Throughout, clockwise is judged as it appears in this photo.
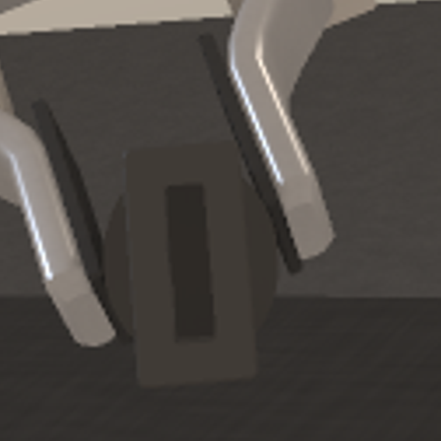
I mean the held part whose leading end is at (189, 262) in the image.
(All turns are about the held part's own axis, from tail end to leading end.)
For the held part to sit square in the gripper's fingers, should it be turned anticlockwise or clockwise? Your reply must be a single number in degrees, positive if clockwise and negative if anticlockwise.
-17
